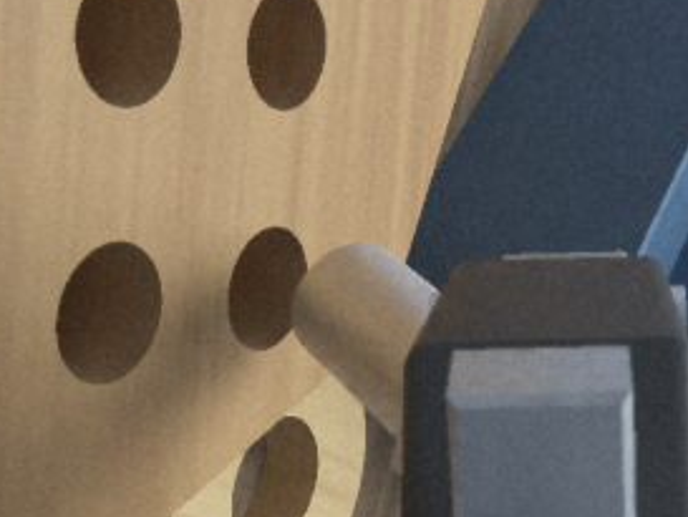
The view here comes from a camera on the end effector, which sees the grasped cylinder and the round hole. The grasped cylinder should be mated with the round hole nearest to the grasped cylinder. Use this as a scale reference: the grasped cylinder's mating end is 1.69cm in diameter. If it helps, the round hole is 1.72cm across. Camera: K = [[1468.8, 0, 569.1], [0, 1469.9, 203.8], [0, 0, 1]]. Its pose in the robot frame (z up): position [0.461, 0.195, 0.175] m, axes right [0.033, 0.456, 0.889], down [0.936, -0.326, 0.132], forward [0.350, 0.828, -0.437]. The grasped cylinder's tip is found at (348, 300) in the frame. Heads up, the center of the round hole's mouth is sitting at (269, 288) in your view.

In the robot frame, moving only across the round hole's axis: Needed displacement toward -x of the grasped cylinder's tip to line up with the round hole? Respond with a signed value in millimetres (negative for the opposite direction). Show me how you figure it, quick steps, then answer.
Move toward the bottom of the picture ≈ 0.5 mm, along [0.88, -0.48, 0.00]
Move away from the viewer ≈ -1.1 mm, along [0.48, 0.88, 0.00]
x: 0.5 × 0.88 + -1.1 × 0.48 = -0.1 mm
So: 0.1
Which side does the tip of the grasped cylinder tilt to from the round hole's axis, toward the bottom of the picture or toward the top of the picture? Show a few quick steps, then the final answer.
Tip at (348, 300)
10 mm back along its center line: (385, 333)
If it were straight, that would be at (411, 312)
The difference has a component of 25.5 px toward the bottom of the picture
At about 7.77 px/mm, that's 25.5 / 7.77 = 3.3 mm
Its back end leans asin(3.3 / 10) = 19° that way, so its tip points toward the top of the picture
So: up
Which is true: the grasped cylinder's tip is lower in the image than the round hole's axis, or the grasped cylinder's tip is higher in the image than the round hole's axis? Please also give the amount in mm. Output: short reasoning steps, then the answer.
Tip at (348, 300), round hole at (269, 288)
Gap along the axis ≈ 12.3 mm
Pushed straight in, it lands at (274, 286)
Its miss has a component of 3.8 px toward the top of the picture
Scale that way ≈ 7.36 px/mm
Offset = 3.8 / 7.36 = 0.5 mm
So: 0.5 mm higher
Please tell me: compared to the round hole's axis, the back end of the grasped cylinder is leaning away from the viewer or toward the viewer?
toward
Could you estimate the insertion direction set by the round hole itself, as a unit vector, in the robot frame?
[0.00, 0.00, -1.00]
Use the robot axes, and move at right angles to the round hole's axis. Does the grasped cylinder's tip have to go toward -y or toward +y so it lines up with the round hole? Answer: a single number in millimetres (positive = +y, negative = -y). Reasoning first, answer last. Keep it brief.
Move toward the bottom of the picture ≈ 0.5 mm, along [0.88, -0.48, 0.00]
Move away from the viewer ≈ -1.1 mm, along [0.48, 0.88, 0.00]
y: 0.5 × -0.48 + -1.1 × 0.88 = -1.2 mm
So: -1.2
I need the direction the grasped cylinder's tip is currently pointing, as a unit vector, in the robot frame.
[-0.13, 0.45, -0.88]
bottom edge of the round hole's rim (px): (255, 350)
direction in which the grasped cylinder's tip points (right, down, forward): [-0.59, -0.38, 0.71]
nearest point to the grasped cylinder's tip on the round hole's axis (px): (342, 303)
